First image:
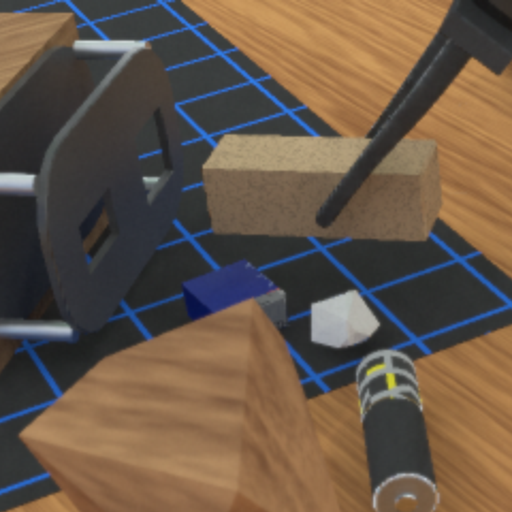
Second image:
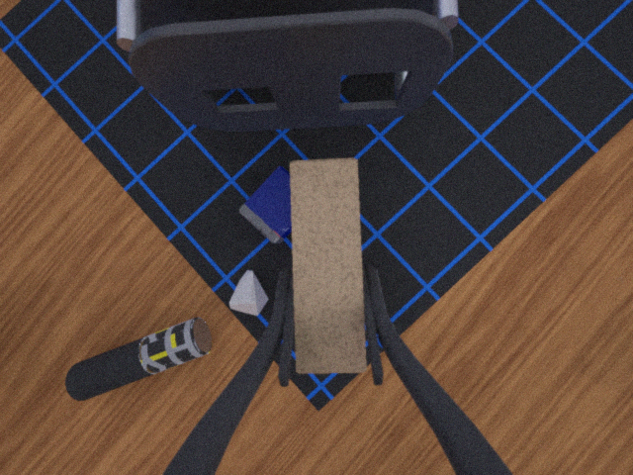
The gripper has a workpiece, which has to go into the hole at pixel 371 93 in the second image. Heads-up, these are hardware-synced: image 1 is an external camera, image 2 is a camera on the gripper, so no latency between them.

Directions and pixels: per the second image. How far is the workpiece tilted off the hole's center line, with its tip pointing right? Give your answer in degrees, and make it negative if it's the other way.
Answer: 0
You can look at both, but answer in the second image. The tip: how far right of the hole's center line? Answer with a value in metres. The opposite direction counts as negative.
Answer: -0.015
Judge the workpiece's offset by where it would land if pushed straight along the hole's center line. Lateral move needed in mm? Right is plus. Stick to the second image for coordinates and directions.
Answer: 15 mm
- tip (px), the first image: (216, 183)
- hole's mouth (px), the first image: (155, 154)
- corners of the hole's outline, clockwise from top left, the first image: (160, 105), (173, 170), (149, 204), (135, 138)
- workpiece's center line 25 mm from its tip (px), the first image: (308, 186)
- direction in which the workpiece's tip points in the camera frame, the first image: [-0.97, -0.07, 0.22]
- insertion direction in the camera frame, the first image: [-0.97, -0.07, 0.22]
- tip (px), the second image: (324, 168)
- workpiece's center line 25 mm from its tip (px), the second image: (327, 250)
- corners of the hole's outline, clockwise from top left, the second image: (341, 76), (411, 72), (396, 107), (339, 110)
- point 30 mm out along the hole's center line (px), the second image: (376, 189)
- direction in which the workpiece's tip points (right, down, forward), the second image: [-0.03, -1.00, 0.06]
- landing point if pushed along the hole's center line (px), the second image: (321, 95)
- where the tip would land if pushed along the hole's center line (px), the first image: (134, 181)
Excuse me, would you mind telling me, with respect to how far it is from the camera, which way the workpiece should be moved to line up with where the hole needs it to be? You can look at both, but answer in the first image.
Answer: Farther from the camera
